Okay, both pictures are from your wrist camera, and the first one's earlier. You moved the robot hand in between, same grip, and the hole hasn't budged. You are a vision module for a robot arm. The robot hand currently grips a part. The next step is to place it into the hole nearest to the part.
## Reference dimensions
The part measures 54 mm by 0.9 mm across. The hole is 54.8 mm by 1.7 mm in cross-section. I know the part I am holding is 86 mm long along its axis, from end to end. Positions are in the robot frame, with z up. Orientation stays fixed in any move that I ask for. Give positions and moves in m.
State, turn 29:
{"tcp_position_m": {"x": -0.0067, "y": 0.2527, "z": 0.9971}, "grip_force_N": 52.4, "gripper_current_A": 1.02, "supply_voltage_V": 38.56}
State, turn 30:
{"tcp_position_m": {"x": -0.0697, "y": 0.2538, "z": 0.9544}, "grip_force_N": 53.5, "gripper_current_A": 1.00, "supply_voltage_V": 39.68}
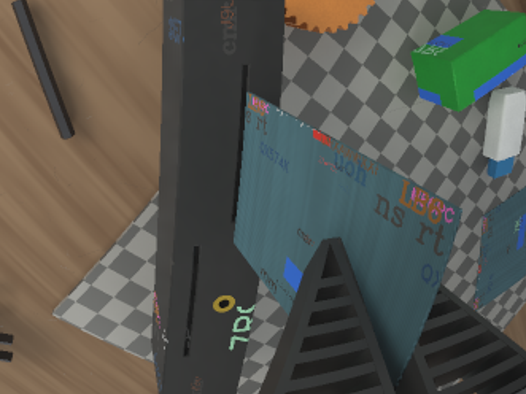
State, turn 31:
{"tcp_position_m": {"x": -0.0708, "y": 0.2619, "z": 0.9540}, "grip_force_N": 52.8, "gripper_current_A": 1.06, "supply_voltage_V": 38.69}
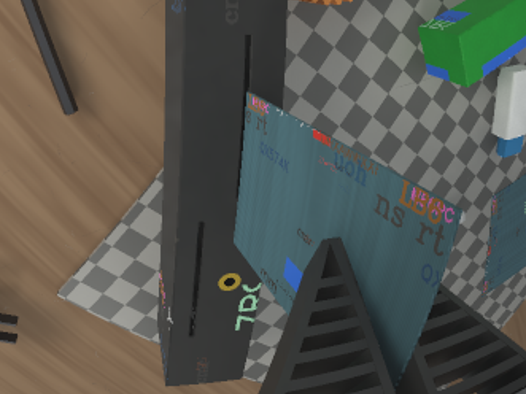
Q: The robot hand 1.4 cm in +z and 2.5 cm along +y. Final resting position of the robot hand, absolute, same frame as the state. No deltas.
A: {"x": -0.0708, "y": 0.2869, "z": 0.9680}
